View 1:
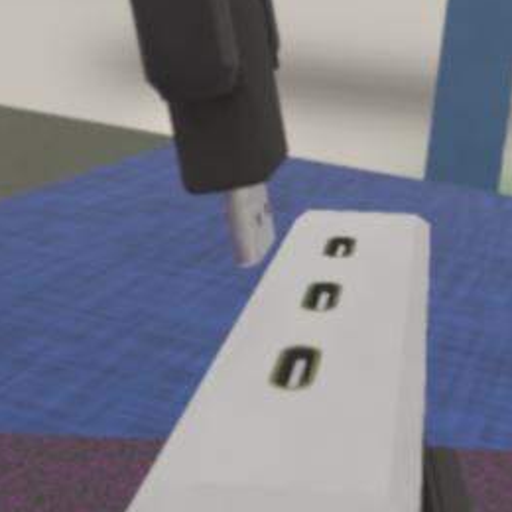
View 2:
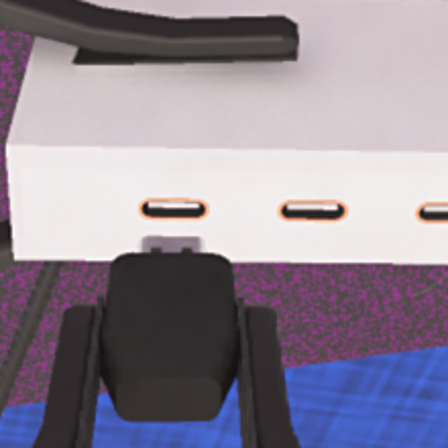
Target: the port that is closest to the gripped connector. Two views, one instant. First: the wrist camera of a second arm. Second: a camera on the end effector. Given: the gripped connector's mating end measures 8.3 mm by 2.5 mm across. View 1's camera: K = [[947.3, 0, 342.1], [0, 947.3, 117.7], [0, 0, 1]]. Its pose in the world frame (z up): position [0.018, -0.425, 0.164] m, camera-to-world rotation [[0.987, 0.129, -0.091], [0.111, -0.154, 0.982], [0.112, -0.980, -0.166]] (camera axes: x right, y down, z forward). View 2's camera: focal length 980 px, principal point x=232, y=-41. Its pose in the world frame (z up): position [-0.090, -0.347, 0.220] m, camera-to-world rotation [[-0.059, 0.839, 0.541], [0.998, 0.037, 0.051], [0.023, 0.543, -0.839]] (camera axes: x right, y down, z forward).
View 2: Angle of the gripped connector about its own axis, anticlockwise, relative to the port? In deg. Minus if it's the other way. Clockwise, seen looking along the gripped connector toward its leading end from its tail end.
0
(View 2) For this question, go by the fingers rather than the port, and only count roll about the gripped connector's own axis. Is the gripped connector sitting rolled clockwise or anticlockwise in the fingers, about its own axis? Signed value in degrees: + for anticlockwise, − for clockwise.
0
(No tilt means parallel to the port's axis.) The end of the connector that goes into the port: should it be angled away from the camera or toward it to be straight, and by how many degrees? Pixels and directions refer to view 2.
Toward the camera, 11°
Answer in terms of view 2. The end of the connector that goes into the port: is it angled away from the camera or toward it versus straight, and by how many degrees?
Away from the camera, 11°
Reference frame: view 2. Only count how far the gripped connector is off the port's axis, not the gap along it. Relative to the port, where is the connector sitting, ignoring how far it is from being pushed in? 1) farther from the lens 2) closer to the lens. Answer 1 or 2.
2
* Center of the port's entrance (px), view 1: x=296, y=366
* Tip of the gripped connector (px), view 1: x=255, y=252
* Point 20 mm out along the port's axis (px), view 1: x=298, y=144
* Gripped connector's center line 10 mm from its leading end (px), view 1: x=234, y=141
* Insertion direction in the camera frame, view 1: [-0.02, 0.99, 0.15]
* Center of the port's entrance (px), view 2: x=173, y=209
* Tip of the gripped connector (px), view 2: x=172, y=243
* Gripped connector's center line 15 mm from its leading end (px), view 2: x=170, y=321
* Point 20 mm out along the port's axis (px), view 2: x=170, y=328
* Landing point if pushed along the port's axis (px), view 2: x=173, y=187
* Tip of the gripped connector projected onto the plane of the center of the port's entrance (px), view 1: x=255, y=364
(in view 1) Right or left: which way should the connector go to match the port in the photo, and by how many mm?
Right, 3.6 mm
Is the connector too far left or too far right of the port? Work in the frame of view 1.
left
